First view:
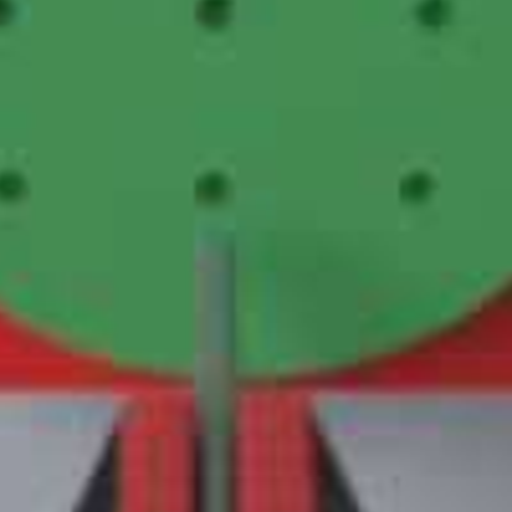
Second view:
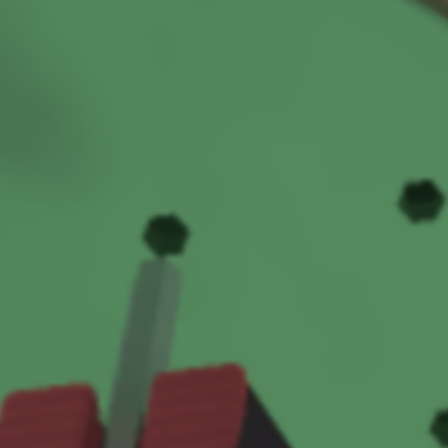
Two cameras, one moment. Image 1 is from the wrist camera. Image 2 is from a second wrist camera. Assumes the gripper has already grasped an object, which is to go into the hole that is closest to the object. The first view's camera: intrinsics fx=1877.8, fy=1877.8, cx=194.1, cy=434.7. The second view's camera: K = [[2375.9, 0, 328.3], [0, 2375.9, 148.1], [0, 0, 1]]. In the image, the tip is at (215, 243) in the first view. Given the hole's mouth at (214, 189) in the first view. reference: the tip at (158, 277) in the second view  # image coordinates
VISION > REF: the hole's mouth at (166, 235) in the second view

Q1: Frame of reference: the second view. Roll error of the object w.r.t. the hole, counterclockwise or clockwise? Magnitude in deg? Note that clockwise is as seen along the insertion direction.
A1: 0°
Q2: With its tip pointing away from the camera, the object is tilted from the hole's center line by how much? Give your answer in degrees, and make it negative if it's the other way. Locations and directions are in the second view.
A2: 0
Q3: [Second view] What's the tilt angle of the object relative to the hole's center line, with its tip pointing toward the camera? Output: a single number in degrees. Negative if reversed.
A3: 0
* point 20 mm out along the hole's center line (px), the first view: (216, 321)
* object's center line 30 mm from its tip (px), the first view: (216, 469)
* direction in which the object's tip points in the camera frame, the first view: [0.00, -0.69, 0.73]
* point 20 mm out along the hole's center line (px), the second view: (147, 339)
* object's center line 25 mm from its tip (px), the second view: (132, 421)
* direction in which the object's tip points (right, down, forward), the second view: [0.00, -0.32, 0.95]
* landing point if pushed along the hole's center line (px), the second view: (165, 235)
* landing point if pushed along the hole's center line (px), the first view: (214, 189)
